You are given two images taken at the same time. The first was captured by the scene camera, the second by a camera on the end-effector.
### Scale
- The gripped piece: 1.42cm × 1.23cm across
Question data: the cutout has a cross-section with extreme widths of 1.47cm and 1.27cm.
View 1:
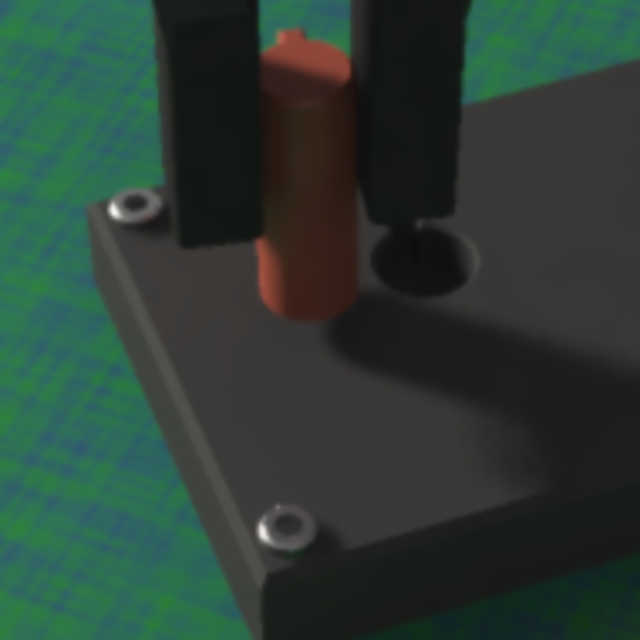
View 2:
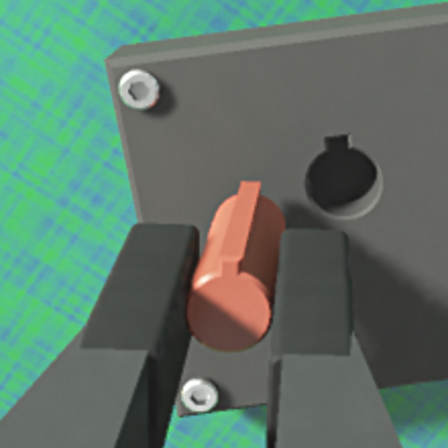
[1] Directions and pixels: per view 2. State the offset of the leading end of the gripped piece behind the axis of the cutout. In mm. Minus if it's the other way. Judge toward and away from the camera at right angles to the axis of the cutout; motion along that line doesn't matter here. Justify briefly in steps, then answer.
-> View 2: leading end at (250, 225), cutout at (343, 183)
View 1: leading end at (309, 290), cutout at (424, 259)
Let g be the gap along the axis, d the offset away from view 2's camera, and s the offset to the right in view 2
s ≈ -15.6 mm
In view 2 it looks 6.3 mm out along the axis: 0.32 g + 0.94 d + 0.14 s = 6.3
In view 1 it looks -4.1 mm out along the axis: 0.72 g - 0.69 d + 0.12 s = -4.1
Solving: g = 4.2 mm, d = 7.6 mm
=> 7.6
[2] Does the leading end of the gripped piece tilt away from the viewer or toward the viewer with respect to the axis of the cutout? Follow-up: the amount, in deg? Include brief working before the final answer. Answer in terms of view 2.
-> If it were straight, the gripped piece would be seen about 22° from end-on
It's seen about 20° from end-on
Its tail end leans 22 - 20 = 2° toward the viewer, so its leading end points away from the viewer
=> Away, 2°
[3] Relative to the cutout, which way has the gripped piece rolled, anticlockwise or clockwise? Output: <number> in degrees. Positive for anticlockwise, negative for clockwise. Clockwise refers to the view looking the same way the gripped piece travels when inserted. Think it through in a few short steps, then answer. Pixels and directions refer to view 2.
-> Across its leading end, its midline runs from (217, 224) to (281, 227)
Matched to the cutout, that would run from (218, 230) to (281, 221)
So it's rolled about 11° clockwise
=> -11
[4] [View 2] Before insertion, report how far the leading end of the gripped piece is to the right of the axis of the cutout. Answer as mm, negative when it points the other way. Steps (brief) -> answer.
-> Leading end at (250, 225), cutout at (343, 183)
Gap along the axis ≈ 4.3 mm
Pushed straight in, it lands at (251, 217)
Its miss has a component of 88.7 px to the left
Scale that way ≈ 5.68 px/mm
Offset = 88.7 / 5.68 = 15.6 mm
=> -15.6
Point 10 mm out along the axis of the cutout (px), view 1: (426, 202)
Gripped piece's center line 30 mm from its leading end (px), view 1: (303, 103)
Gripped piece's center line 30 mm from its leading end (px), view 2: (232, 298)
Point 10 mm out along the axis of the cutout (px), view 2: (345, 202)
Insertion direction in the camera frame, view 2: [-0.05, -0.25, 0.97]
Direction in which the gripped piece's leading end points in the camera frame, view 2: [-0.05, -0.23, 0.97]
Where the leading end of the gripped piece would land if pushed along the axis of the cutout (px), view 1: (310, 314)
